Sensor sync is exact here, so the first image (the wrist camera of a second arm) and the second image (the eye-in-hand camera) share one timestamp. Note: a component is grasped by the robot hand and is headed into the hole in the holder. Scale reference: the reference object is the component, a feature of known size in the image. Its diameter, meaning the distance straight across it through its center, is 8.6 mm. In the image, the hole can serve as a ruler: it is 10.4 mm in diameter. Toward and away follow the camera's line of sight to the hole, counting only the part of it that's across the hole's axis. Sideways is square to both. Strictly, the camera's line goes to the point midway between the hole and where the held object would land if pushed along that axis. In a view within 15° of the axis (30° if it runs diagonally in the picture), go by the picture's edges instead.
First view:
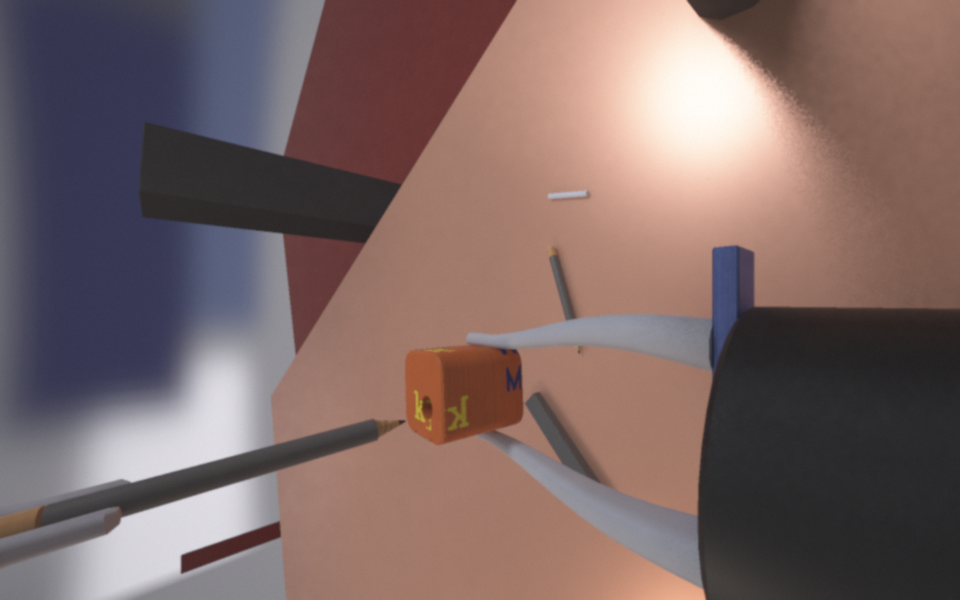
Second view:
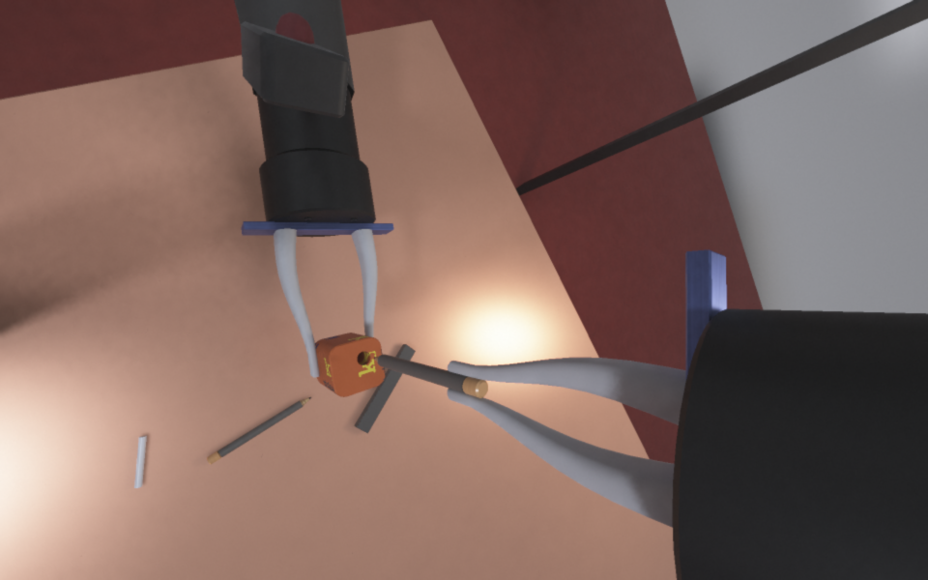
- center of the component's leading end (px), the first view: (405, 421)
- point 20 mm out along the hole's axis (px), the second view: (375, 362)
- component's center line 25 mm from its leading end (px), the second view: (392, 363)
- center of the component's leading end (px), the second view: (374, 357)
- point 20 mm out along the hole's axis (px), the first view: (382, 416)
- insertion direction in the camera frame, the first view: [0.81, -0.01, 0.58]

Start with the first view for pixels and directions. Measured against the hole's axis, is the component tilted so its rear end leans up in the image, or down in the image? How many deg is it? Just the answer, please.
3° down
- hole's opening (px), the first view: (426, 407)
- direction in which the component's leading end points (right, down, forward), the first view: [0.82, -0.07, 0.57]
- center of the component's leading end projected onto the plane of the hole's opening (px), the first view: (428, 416)
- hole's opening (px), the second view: (363, 358)
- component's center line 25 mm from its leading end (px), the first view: (343, 438)
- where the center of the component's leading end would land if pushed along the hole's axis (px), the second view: (368, 355)

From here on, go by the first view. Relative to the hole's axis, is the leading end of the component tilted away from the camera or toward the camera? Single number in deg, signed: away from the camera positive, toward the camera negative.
-2

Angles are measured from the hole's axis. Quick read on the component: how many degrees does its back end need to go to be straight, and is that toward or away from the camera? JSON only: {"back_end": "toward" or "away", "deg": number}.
{"back_end": "toward", "deg": 2}
